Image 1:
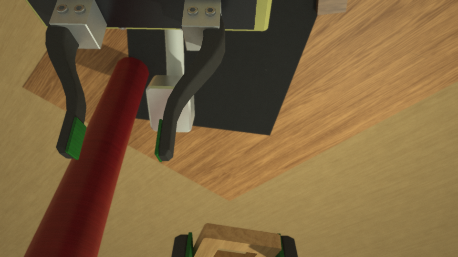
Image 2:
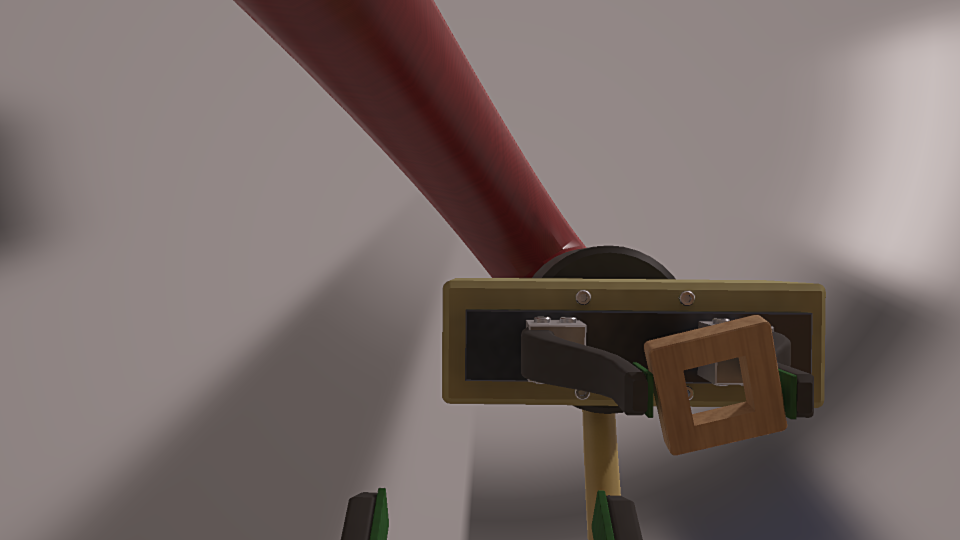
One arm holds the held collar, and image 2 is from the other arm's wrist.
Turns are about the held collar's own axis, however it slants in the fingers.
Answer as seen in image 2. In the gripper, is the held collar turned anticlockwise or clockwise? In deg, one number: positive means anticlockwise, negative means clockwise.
15
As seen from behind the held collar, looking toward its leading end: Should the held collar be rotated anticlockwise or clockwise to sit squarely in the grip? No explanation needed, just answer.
anticlockwise
